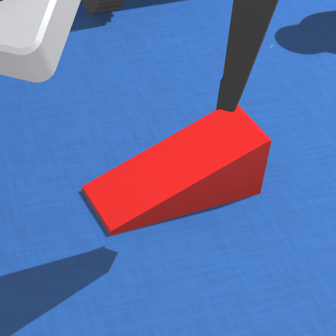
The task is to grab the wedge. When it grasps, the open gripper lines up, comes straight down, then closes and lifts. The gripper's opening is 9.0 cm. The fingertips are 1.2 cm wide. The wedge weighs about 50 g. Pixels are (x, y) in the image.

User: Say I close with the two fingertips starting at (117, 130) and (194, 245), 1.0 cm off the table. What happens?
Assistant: It's held firmly, and lifts cleanly.
